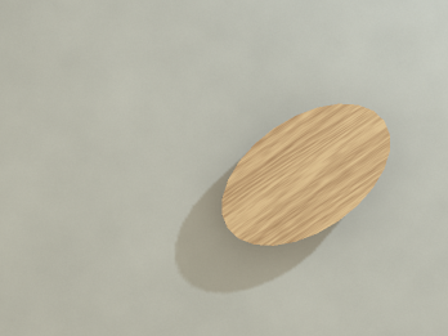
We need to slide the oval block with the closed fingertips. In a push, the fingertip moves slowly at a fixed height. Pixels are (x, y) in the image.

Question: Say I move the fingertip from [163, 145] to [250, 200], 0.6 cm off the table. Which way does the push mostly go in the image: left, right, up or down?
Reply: right

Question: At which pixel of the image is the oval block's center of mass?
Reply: [304, 175]

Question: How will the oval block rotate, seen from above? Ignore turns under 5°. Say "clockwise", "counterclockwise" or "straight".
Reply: counterclockwise
